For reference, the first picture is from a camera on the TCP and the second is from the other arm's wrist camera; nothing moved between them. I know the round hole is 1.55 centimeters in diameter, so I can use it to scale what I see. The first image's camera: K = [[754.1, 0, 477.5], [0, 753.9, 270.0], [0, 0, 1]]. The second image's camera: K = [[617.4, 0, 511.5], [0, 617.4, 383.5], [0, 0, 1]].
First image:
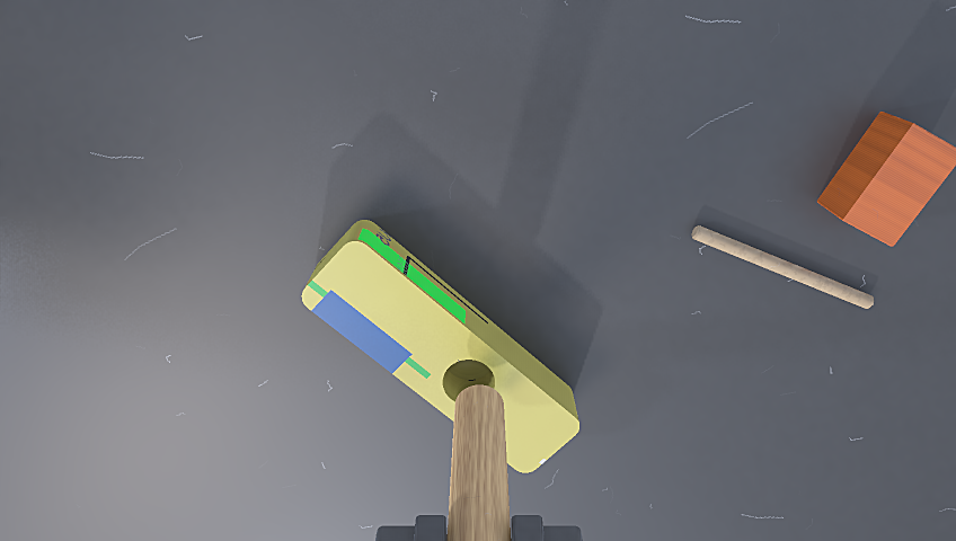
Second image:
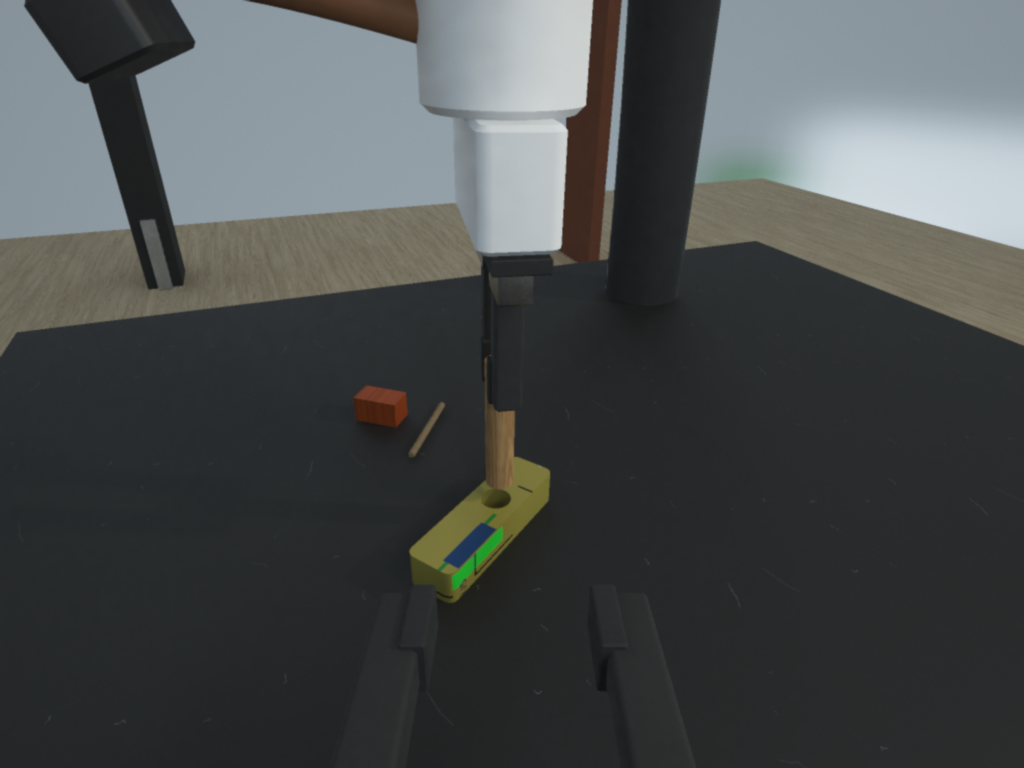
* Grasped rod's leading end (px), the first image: (479, 406)
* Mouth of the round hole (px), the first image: (468, 382)
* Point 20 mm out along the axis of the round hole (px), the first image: (468, 421)
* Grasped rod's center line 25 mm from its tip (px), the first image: (479, 459)
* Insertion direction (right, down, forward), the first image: [0.00, -0.38, 0.92]
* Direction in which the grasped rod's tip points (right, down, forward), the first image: [0.00, -0.38, 0.93]
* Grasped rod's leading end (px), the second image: (499, 480)
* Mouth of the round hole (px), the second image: (495, 498)
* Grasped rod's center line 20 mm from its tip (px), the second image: (499, 448)
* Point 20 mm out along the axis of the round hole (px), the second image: (495, 466)
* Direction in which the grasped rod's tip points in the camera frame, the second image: [-0.01, 0.87, 0.50]
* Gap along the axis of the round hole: 8.7 mm
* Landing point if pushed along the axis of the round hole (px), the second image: (499, 494)
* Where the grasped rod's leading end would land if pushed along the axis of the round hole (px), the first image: (479, 389)
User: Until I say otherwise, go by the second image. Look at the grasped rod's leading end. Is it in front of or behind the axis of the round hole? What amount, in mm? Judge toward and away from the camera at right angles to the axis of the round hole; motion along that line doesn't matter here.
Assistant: 3.5 mm behind
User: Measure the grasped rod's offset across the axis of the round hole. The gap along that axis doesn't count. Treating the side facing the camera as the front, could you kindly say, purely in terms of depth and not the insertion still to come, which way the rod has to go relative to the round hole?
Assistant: Toward the front
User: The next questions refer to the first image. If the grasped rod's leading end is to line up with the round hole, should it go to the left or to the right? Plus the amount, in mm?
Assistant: 3.1 mm left
